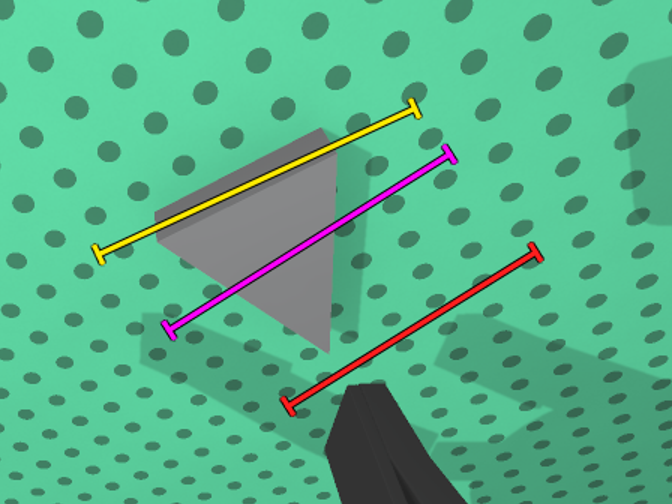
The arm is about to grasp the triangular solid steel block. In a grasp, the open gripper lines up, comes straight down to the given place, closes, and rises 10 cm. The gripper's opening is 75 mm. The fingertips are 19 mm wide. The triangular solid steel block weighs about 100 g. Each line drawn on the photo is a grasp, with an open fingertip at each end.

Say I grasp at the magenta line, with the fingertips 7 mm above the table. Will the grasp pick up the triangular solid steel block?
Yes
